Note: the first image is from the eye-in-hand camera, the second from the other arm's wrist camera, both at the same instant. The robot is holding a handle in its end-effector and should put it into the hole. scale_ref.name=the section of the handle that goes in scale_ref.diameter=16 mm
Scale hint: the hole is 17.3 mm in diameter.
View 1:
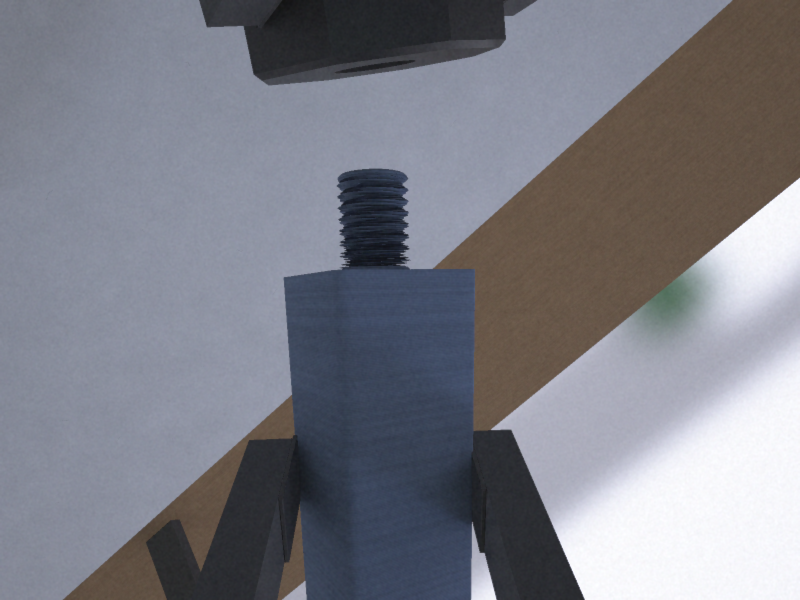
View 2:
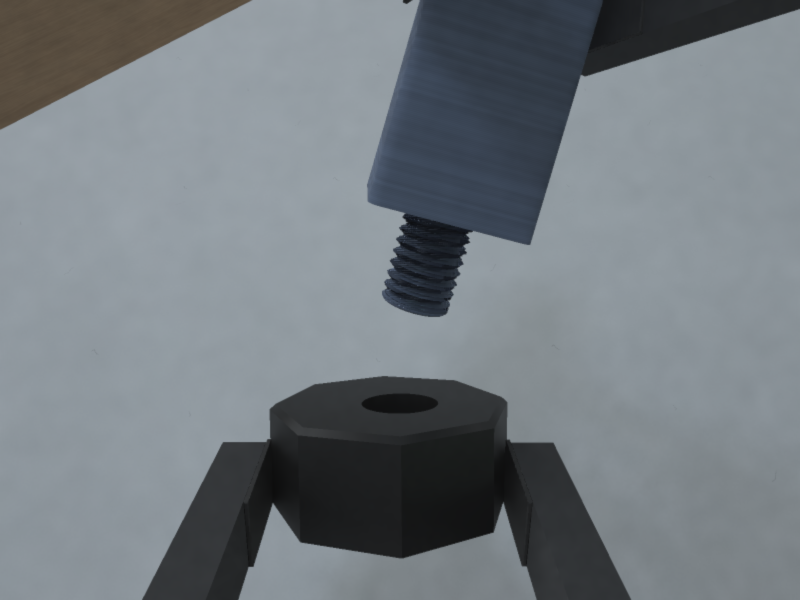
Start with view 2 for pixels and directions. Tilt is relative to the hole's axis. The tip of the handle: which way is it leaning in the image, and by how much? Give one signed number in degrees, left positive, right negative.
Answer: 15.8°
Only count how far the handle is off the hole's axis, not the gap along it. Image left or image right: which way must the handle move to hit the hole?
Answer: Image left
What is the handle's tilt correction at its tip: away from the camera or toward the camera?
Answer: The tip needs 11.9° toward the camera.
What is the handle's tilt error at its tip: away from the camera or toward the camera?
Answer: The tip is off by 11.9° away from the camera.
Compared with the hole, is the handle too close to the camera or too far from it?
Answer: Too far
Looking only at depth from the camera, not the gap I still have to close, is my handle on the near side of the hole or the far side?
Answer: It's on the far side.
